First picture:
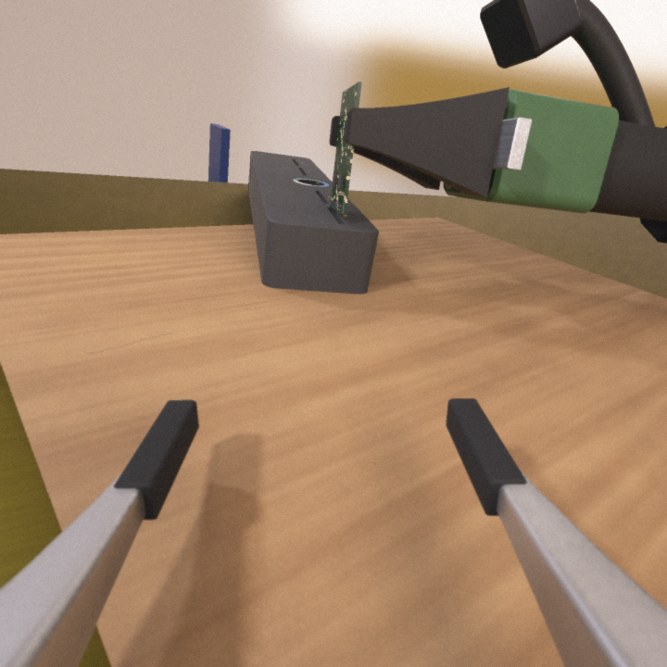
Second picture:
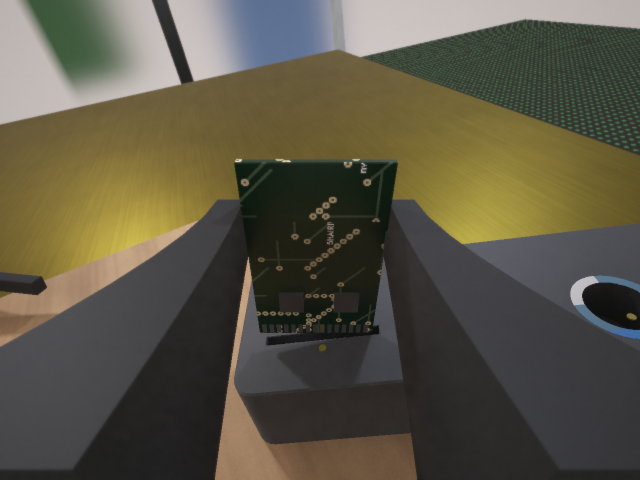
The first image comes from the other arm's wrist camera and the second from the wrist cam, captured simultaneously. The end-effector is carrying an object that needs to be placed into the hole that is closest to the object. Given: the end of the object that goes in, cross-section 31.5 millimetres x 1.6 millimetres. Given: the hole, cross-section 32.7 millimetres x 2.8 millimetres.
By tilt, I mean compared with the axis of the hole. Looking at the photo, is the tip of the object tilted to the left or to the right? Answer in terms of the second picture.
To the left.
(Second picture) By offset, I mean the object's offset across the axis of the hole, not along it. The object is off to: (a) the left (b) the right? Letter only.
a
